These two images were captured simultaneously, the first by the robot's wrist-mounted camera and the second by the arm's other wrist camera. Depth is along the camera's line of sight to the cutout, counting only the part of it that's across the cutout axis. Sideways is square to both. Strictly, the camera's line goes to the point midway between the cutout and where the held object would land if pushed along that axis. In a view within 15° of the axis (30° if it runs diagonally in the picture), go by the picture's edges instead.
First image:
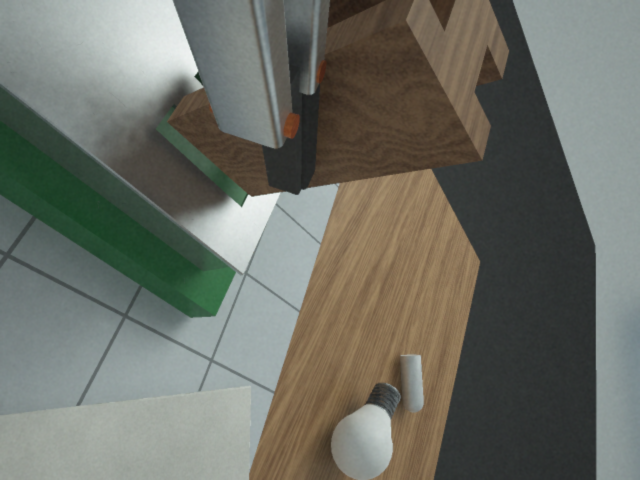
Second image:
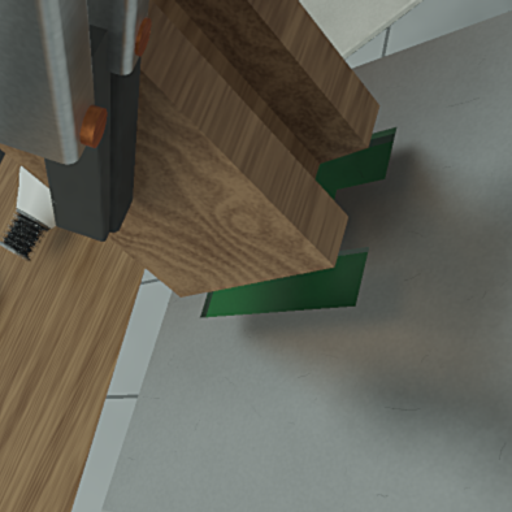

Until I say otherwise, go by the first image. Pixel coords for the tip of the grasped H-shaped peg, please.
(236, 120)
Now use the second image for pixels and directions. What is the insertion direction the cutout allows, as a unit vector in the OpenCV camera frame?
[0.70, 0.44, 0.56]
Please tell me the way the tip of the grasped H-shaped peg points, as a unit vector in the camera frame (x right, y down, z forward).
[0.68, 0.53, 0.50]
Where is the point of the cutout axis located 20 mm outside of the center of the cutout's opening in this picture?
(233, 176)
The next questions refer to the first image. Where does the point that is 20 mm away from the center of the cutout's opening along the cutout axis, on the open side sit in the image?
(262, 114)
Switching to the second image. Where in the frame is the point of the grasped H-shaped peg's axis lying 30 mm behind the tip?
(179, 107)
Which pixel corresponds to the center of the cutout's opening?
(292, 227)
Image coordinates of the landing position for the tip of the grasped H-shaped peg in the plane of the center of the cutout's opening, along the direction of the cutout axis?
(300, 227)
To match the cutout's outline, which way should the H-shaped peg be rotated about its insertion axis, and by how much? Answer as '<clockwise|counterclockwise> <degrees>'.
clockwise 3
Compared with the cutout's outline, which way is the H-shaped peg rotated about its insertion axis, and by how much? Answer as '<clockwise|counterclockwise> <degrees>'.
counterclockwise 3
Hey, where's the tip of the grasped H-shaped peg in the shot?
(276, 205)
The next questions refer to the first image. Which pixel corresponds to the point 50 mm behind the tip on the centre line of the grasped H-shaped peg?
(346, 81)
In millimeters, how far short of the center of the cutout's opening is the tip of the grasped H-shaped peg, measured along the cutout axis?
8.6 mm
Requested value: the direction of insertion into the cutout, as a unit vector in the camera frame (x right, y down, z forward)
[-0.76, 0.14, 0.64]
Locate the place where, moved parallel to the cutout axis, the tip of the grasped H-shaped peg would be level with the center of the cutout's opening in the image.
(221, 127)
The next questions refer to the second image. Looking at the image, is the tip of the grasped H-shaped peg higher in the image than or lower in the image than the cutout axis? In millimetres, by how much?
Higher, 1.1 mm
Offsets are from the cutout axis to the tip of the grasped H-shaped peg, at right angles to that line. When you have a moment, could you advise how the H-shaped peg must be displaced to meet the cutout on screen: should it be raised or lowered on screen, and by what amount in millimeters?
Lowered, 1.1 mm
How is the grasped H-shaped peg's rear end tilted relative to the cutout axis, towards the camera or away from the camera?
Away
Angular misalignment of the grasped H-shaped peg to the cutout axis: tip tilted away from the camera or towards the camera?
Towards
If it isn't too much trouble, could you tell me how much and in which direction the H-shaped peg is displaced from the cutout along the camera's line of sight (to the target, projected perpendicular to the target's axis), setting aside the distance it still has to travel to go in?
1.7 mm toward the camera
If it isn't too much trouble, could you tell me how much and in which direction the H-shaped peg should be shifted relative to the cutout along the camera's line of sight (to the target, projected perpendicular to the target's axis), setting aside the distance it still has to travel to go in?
1.7 mm away from the camera
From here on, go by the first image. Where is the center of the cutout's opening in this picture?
(225, 132)
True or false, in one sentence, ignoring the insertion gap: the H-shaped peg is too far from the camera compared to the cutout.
False, it is not too far from the camera.
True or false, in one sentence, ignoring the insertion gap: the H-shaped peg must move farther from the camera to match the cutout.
True, it must move farther from the camera.
